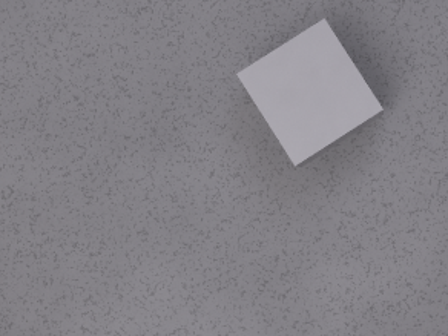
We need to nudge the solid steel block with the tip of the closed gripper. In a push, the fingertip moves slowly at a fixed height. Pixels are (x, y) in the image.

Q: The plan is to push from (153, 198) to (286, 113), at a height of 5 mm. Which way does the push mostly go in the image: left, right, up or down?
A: right

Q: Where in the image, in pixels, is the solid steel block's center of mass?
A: (312, 94)

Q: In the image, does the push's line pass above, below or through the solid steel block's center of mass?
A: Through it

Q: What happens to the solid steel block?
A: It slides along with almost no turn.
